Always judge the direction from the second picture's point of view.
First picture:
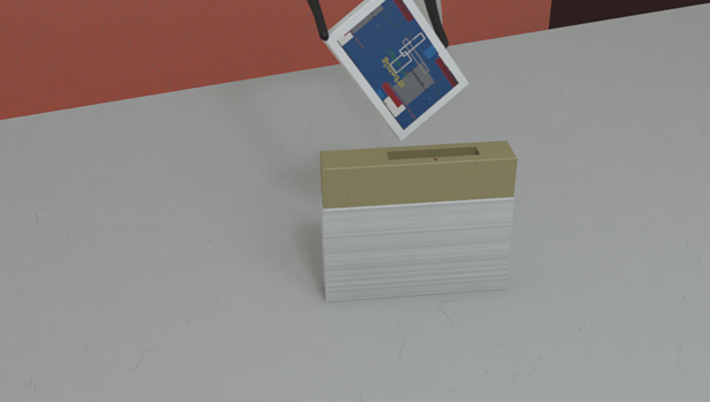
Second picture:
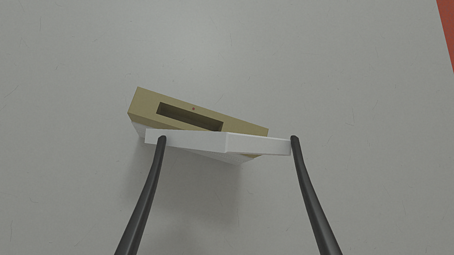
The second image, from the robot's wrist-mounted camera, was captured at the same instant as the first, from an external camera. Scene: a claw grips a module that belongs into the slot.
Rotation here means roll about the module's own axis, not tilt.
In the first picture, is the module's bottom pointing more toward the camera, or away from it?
Away
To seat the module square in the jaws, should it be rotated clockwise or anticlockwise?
Anticlockwise
